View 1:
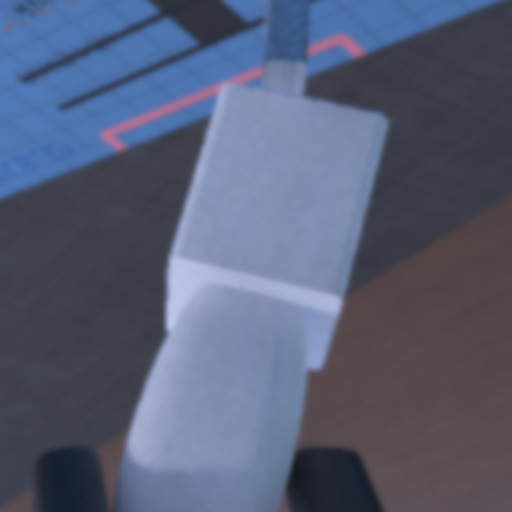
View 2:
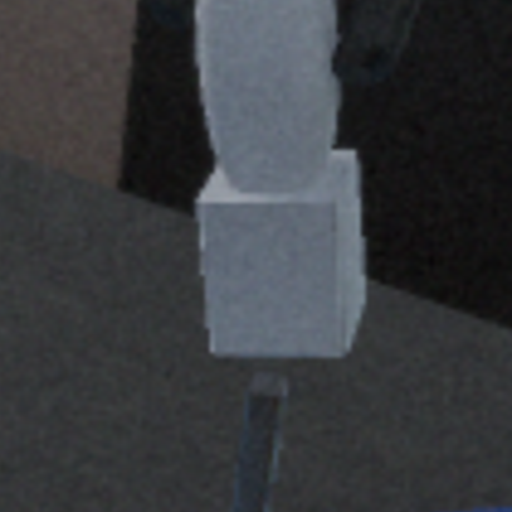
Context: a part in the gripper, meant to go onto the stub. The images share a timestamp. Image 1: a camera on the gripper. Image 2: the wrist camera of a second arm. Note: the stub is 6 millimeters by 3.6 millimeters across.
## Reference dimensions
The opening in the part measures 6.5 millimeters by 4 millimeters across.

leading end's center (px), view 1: (296, 144)
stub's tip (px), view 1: (283, 82)
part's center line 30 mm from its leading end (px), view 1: (205, 472)
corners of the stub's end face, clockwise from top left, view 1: (265, 60), (307, 62), (301, 103), (260, 101)
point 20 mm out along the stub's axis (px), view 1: (271, 285)
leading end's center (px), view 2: (289, 326)
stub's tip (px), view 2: (267, 384)
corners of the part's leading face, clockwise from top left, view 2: (238, 296), (367, 297), (346, 359), (208, 356)
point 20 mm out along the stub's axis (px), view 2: (293, 199)
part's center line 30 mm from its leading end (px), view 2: (268, 42)
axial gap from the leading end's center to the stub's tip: 7 mm
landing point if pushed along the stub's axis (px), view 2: (281, 385)
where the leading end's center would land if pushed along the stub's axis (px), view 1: (299, 80)

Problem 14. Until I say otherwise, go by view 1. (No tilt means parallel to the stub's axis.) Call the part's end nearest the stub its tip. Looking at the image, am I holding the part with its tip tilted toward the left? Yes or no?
No

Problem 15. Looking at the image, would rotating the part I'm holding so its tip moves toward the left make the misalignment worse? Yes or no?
No

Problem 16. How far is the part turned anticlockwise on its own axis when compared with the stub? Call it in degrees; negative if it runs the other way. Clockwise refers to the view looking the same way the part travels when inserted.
-1

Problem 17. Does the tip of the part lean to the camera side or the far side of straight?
It leans to the camera side, by 4°.

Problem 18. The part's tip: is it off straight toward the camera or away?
Toward, by 4°.
